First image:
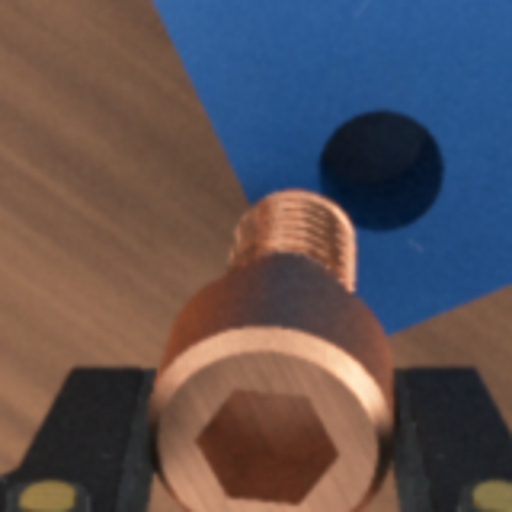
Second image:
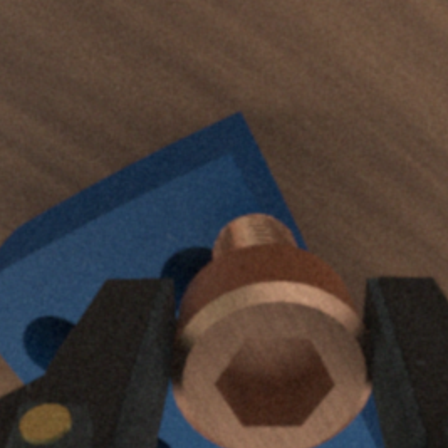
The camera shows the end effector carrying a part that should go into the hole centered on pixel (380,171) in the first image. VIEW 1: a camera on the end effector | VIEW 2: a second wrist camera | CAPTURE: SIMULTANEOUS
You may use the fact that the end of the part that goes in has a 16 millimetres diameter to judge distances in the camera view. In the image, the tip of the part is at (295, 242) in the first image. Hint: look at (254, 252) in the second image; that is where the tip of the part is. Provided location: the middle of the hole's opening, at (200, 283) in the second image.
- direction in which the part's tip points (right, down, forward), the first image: [0.08, -0.29, 0.96]
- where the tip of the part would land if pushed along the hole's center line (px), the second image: (255, 244)
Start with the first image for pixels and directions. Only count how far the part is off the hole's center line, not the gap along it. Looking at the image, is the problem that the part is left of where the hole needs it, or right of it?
It's left of it.
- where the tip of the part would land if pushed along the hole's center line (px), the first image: (295, 233)
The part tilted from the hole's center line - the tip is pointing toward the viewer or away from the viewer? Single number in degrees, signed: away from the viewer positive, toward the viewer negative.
-5
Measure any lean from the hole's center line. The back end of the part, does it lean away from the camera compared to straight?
Yes
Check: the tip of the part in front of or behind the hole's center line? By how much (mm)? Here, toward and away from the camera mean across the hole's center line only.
behind, 7 mm
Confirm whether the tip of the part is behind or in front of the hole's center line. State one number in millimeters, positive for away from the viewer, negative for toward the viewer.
7
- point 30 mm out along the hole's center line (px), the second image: (180, 376)
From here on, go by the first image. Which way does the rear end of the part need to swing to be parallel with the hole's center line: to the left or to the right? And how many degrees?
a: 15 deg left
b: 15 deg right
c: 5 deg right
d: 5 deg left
c
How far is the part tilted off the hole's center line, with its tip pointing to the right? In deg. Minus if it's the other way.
5
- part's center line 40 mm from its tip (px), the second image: (272, 363)
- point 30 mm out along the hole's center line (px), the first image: (402, 254)
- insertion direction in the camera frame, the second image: [0.00, -0.56, 0.83]
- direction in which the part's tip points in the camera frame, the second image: [-0.08, -0.47, 0.88]
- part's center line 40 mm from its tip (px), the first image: (271, 419)
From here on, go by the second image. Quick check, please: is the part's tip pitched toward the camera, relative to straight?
No
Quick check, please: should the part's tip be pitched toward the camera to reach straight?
Yes
